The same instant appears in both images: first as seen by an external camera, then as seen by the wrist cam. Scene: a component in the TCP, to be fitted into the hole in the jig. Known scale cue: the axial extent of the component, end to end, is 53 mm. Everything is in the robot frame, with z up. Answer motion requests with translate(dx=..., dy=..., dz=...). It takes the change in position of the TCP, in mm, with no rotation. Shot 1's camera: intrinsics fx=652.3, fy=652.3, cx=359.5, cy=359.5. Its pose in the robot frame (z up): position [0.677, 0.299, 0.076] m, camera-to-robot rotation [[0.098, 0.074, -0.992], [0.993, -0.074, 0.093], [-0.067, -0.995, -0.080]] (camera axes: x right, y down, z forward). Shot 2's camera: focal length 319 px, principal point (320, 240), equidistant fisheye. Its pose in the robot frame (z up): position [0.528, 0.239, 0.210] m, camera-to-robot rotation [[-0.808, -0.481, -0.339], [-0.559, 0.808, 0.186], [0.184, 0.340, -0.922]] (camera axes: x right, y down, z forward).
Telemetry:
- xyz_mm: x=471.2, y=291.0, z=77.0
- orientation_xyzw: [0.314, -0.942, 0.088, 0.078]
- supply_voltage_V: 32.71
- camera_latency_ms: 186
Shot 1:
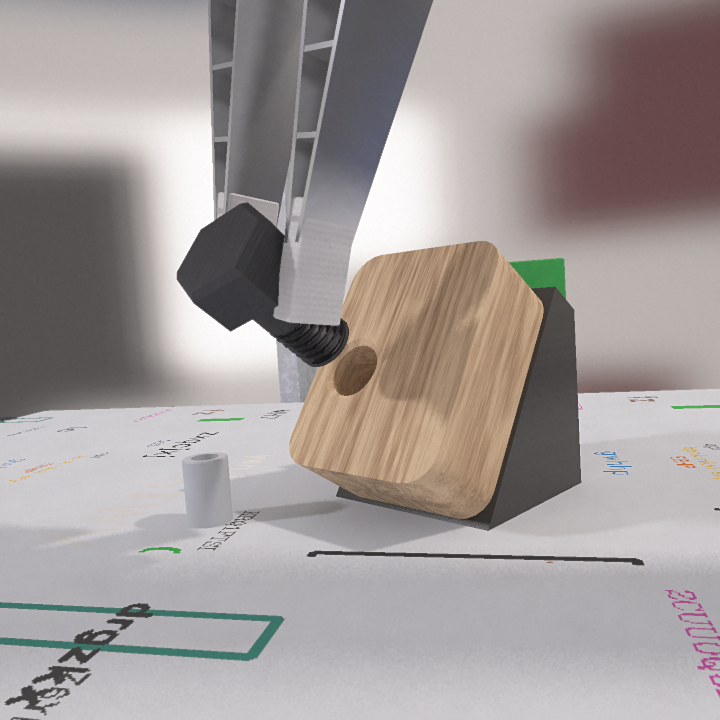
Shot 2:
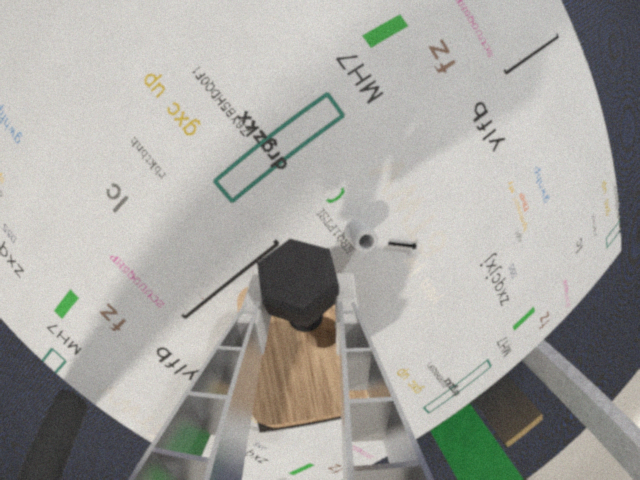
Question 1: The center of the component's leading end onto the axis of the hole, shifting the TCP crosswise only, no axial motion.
translate(dx=-8.6, dy=-5.4, dz=2.0)
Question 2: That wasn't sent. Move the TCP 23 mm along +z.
translate(dx=0.0, dy=0.0, dz=23.0)
